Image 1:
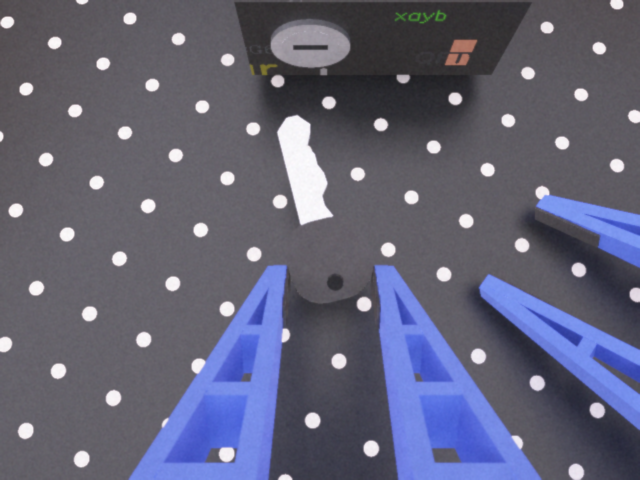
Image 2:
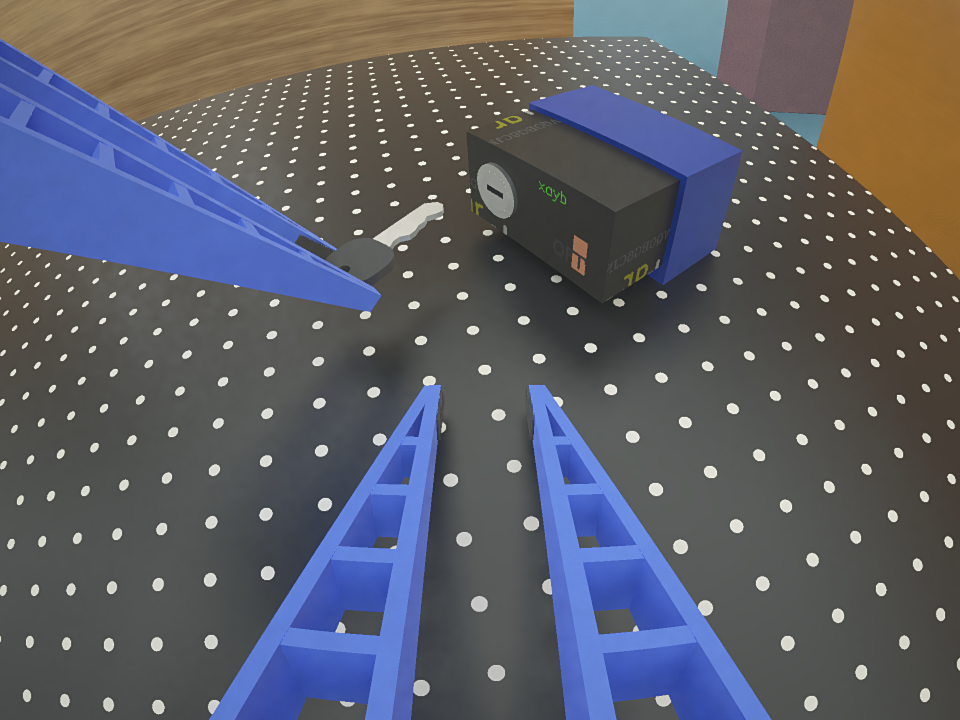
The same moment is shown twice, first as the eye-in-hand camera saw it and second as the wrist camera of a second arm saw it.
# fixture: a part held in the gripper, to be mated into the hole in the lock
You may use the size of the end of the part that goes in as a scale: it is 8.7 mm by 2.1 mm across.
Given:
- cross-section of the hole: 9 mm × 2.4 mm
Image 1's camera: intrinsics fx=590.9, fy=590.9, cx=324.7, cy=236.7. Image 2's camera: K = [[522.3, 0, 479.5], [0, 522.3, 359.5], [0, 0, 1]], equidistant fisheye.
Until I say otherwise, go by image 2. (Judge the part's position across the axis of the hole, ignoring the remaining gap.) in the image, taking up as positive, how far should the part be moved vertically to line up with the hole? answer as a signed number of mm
-3.0 mm

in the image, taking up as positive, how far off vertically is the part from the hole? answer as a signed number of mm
+3.0 mm

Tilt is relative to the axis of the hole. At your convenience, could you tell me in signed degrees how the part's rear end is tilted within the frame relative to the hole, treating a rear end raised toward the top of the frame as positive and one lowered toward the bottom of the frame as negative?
-9°

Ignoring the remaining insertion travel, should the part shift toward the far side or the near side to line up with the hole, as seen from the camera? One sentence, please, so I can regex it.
It should shift toward the near side.

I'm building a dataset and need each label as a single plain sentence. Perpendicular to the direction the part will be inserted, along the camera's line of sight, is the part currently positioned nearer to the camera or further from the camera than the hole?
It is positioned further from the camera.

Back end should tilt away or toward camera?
away

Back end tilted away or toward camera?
toward
